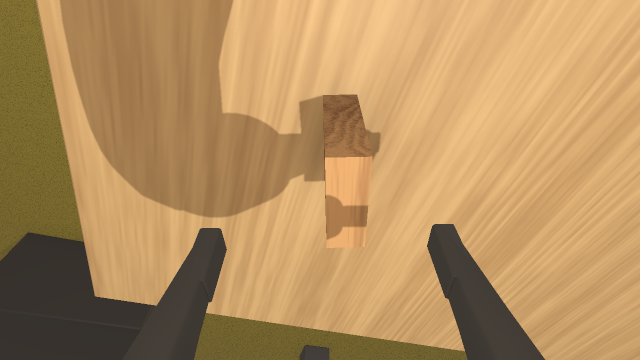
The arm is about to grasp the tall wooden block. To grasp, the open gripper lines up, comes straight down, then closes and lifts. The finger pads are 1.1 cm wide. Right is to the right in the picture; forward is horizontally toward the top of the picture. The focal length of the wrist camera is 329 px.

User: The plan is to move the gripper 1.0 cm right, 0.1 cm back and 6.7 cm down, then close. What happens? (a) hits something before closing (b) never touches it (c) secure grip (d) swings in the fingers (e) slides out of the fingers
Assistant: c
